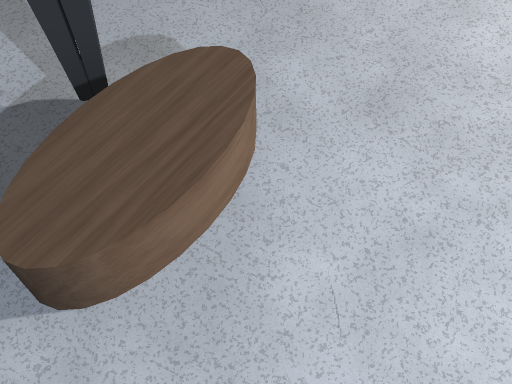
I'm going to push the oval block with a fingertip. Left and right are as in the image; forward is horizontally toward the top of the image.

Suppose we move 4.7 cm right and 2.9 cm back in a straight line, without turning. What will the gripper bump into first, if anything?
The oval block
